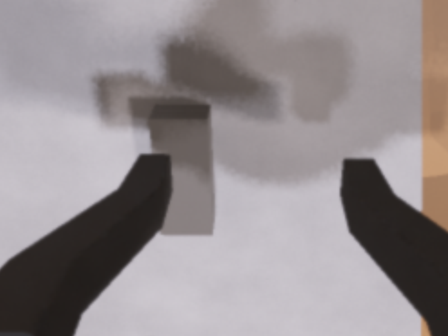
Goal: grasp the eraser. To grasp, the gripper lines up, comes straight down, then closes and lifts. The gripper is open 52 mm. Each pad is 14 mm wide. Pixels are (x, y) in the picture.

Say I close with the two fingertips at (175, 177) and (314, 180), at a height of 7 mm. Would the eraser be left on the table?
Yes
